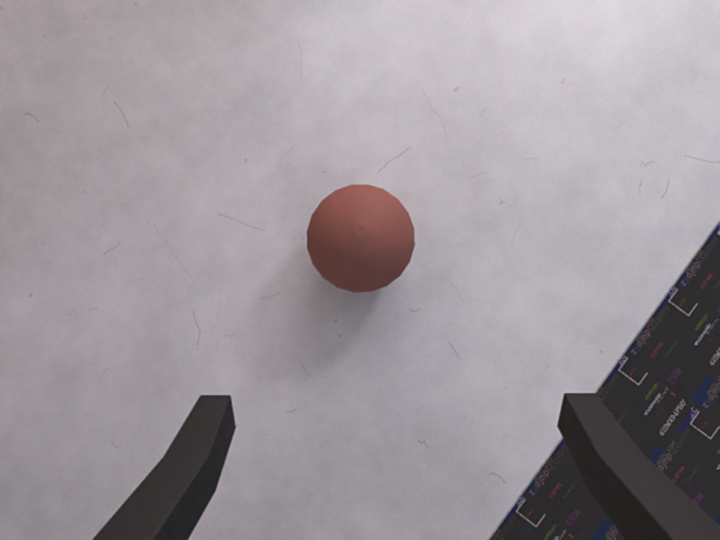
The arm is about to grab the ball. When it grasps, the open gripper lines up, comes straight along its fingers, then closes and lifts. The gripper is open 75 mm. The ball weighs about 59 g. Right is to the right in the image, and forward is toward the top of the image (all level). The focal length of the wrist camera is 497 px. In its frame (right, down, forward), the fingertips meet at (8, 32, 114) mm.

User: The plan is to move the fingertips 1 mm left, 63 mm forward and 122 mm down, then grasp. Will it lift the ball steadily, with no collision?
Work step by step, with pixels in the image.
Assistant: Open fingertips: (300, 224) and (455, 223)
Their height above the table: 53 mm
Way in: clear.
The fingers overlap it by 7 mm from their tips.
They meet a corner or a slope.
That's too steep for friction to hold.
Answer: No

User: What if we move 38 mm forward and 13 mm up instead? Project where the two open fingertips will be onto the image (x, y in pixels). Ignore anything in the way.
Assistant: (220, 241) and (579, 237)
